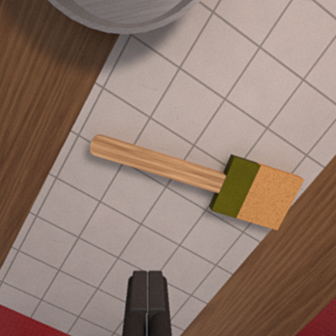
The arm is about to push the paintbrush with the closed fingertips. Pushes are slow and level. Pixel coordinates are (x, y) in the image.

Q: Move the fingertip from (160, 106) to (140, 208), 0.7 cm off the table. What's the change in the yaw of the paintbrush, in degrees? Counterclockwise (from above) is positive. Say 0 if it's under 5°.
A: 35
